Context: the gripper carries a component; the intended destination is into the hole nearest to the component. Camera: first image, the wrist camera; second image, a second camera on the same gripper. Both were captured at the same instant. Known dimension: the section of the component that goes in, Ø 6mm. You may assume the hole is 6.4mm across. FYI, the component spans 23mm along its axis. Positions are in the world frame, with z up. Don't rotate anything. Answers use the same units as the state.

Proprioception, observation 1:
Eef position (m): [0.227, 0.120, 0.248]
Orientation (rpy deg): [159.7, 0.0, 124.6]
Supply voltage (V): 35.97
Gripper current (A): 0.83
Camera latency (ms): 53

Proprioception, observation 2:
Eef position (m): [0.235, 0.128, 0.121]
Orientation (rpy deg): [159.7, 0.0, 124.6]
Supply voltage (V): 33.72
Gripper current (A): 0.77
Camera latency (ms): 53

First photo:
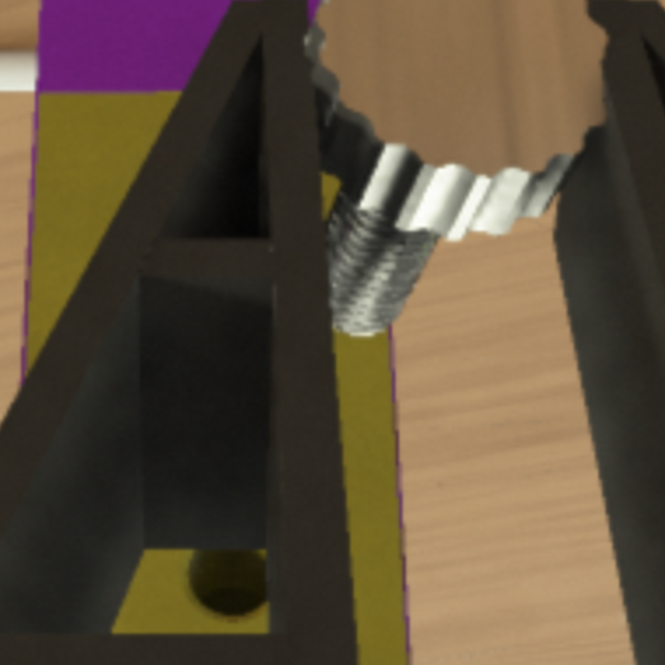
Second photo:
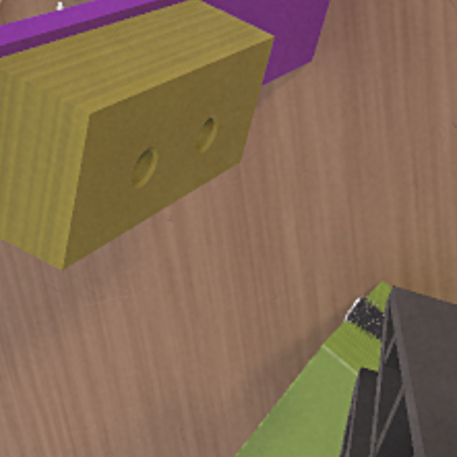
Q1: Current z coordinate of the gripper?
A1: 0.121
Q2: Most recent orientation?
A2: [159.7, 0.0, 124.6]
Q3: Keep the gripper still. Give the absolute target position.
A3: [0.235, 0.128, 0.121]
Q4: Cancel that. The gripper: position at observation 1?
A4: [0.227, 0.120, 0.248]
